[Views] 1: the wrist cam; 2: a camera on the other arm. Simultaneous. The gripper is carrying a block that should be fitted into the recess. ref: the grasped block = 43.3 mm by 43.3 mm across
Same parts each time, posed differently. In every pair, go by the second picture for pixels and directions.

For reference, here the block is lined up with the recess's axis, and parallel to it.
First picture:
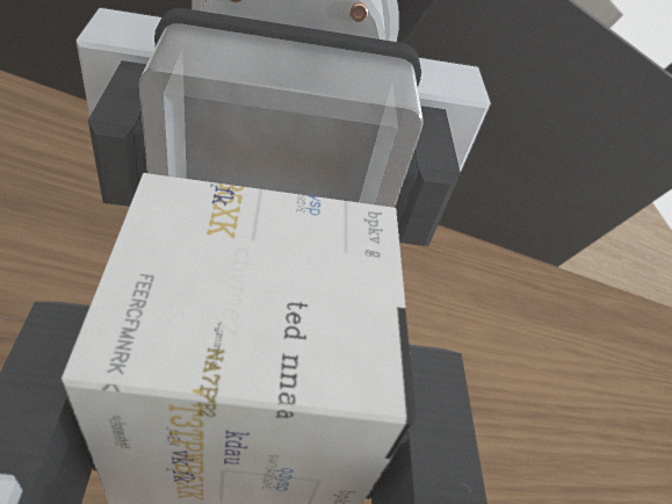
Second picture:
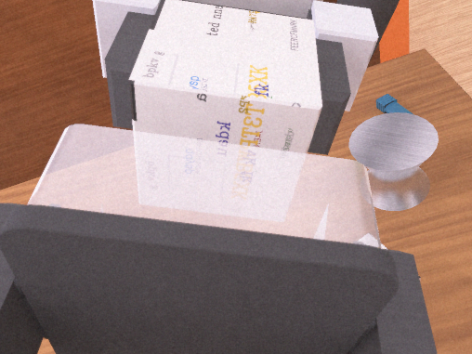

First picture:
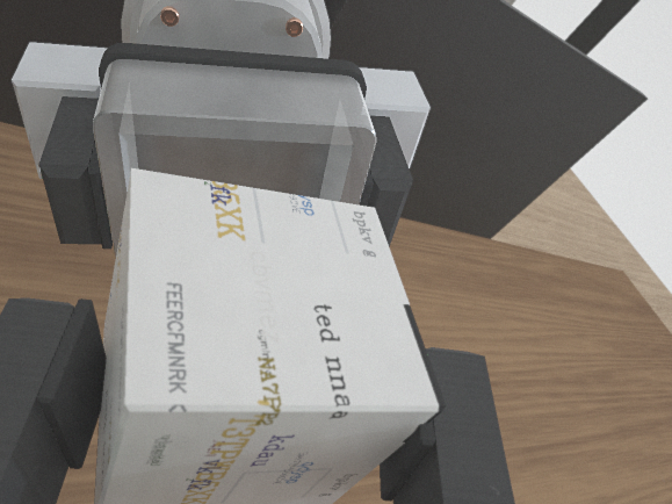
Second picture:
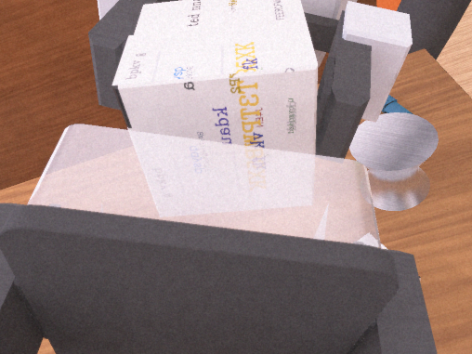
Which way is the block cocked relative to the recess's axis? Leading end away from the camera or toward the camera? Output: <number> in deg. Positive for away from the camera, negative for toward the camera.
-3

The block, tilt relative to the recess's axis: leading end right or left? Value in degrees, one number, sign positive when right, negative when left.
+4

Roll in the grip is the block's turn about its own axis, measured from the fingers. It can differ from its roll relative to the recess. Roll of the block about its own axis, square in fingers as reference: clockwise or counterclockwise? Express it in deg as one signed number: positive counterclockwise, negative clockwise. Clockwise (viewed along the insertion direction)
-13
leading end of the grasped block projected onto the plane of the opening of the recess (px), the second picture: [218, 216]

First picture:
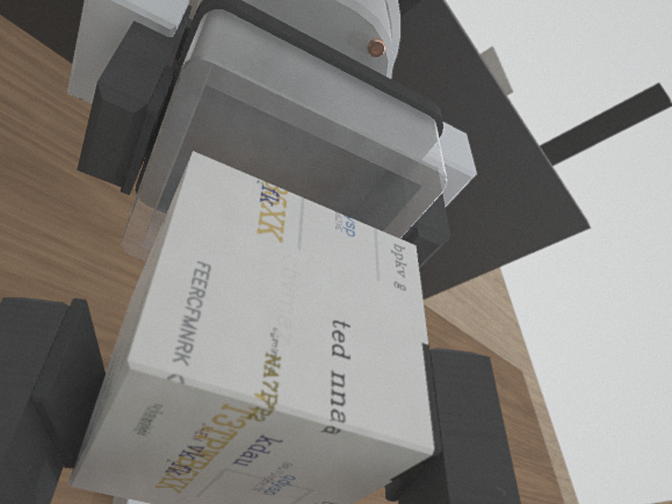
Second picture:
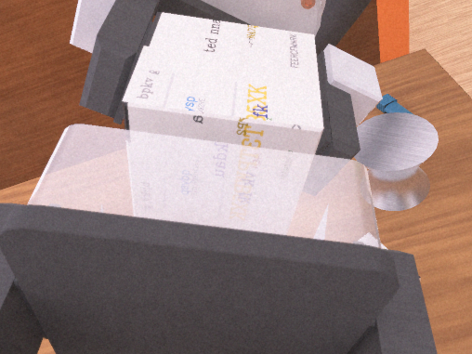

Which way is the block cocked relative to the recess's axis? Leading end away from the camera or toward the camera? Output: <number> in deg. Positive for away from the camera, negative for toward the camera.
0

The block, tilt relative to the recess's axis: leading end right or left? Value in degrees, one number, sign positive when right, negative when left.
0

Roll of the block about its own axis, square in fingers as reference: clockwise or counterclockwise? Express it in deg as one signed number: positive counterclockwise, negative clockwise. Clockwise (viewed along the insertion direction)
-19
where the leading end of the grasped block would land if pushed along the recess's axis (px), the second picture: [209, 234]
